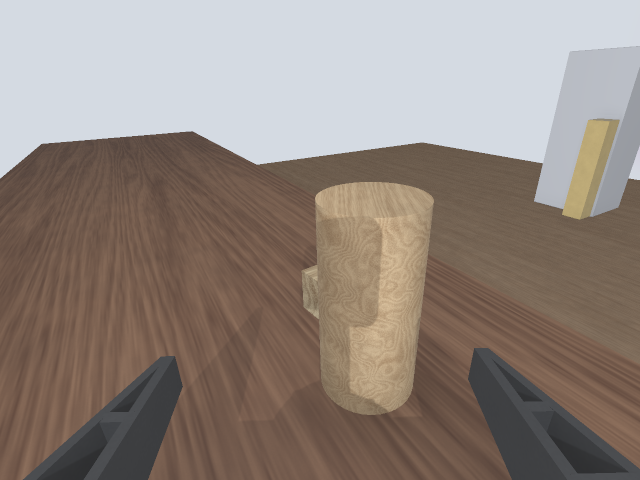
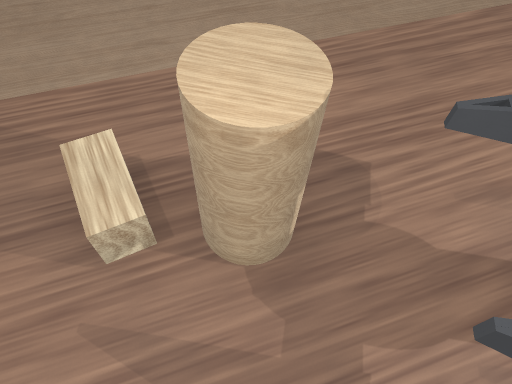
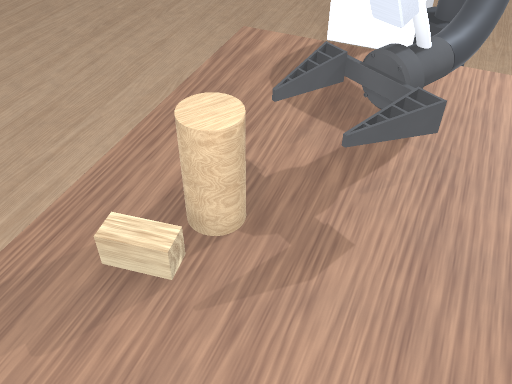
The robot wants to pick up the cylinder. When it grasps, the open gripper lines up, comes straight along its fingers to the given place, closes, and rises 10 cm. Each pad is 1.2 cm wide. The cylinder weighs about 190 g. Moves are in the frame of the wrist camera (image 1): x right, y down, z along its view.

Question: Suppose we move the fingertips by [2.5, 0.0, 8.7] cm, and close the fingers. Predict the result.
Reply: It's held firmly, and lifts cleanly.

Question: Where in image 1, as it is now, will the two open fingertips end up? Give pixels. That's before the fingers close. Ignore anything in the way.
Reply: [287, 313] and [448, 309]

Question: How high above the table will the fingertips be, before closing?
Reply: 5.5 cm
